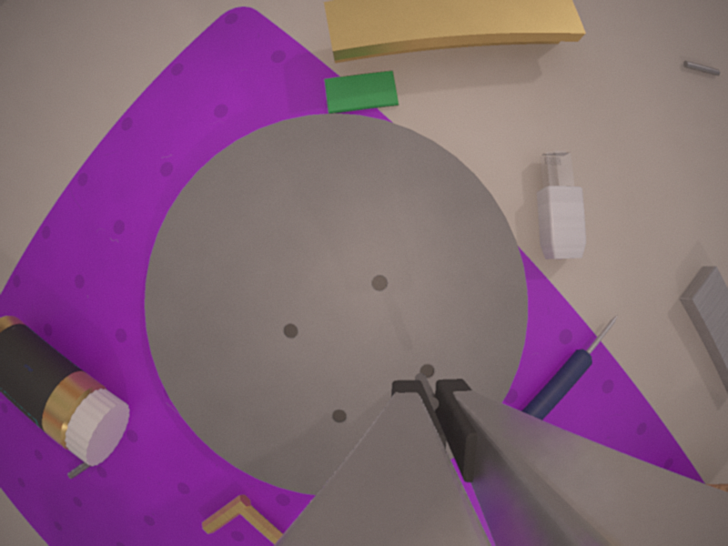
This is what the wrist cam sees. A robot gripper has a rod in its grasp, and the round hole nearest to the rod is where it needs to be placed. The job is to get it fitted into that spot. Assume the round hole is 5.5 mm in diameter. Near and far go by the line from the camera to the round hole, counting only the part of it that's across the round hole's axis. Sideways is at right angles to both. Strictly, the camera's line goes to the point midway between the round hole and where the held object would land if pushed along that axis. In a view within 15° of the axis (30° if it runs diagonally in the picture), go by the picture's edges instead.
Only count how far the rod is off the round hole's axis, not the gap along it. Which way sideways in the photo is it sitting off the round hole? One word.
left
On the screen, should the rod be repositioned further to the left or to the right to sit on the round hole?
It should be repositioned further to the right.
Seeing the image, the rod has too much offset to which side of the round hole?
The left
